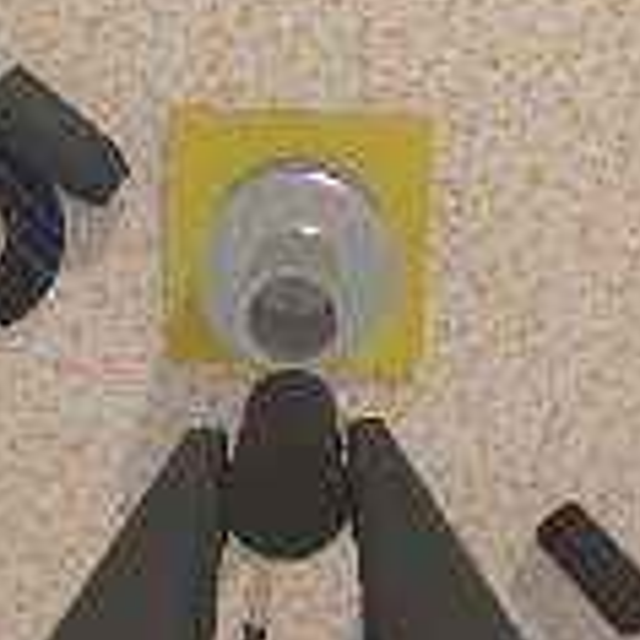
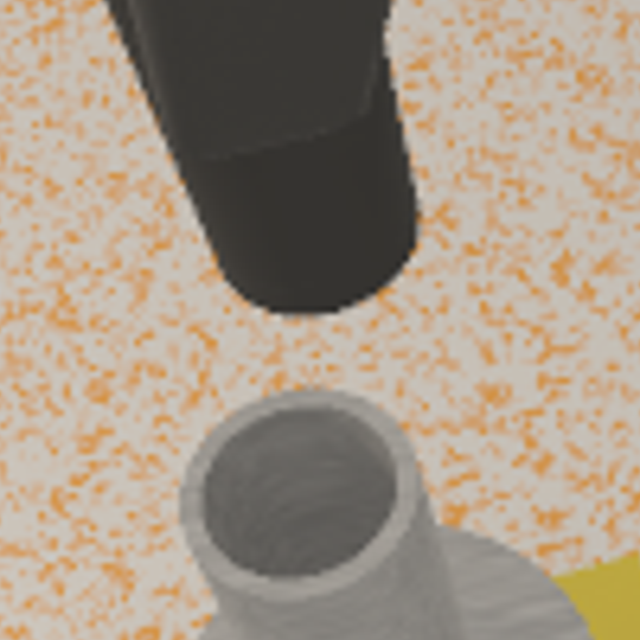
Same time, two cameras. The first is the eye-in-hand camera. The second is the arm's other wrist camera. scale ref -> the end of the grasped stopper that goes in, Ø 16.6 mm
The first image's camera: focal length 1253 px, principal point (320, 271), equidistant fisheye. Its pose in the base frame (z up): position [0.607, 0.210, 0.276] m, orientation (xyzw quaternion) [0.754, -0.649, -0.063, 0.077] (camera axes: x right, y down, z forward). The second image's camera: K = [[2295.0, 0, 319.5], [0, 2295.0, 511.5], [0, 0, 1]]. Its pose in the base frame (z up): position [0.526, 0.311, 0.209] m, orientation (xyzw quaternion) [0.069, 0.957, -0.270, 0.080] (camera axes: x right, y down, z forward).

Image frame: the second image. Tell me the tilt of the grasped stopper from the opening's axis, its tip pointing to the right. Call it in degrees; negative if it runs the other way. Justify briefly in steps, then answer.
Tip at (317, 231)
10 mm back along its center line: (290, 144)
If it were straight, that would be at (290, 144)
The difference has a component of 0.0 px to the left
At about 14.22 px/mm, that's 0.0 / 14.22 = 0.0 mm
Its back end leans asin(0.0 / 10) = 0° that way
Answer: 0
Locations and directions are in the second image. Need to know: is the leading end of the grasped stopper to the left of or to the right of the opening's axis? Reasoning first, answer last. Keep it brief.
Tip at (317, 231), opening at (298, 490)
Gap along the axis ≈ 32.2 mm
Pushed straight in, it lands at (388, 458)
Its miss has a component of 96.0 px to the right
Scale that way ≈ 11.65 px/mm
Offset = 96.0 / 11.65 = 8.2 mm
Answer: right
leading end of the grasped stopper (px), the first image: (291, 413)
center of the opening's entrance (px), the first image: (292, 319)
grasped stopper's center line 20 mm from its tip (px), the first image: (288, 453)
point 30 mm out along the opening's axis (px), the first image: (289, 362)
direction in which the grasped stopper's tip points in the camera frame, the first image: [0.00, -0.20, 0.98]
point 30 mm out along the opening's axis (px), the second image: (218, 285)
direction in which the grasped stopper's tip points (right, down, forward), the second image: [0.19, 0.51, 0.84]
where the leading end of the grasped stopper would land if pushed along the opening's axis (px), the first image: (294, 361)
